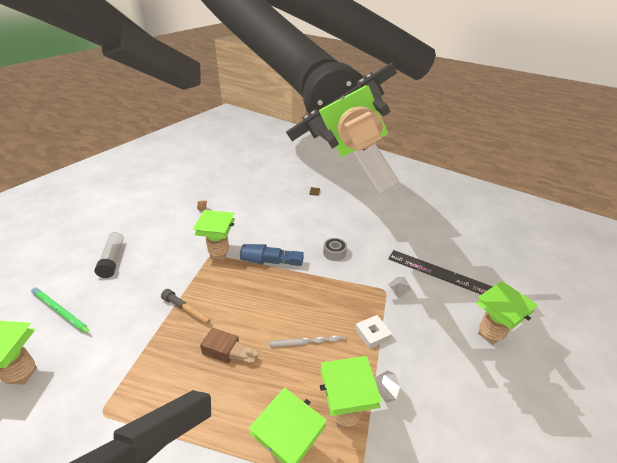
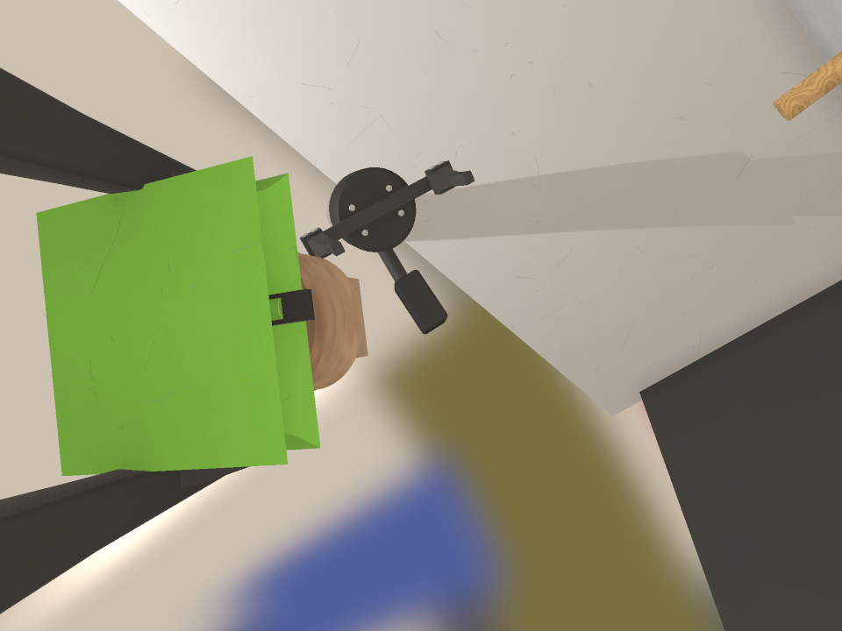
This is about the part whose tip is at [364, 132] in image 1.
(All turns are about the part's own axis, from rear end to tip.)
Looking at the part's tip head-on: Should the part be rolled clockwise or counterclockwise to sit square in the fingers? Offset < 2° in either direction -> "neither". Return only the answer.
counterclockwise
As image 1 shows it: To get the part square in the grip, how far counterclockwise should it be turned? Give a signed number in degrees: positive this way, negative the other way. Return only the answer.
5
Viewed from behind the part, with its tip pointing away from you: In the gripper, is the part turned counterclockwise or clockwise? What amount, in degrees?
5° counterclockwise
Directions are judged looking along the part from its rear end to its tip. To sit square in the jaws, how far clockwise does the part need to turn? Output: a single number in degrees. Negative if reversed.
5
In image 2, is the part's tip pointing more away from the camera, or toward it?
away
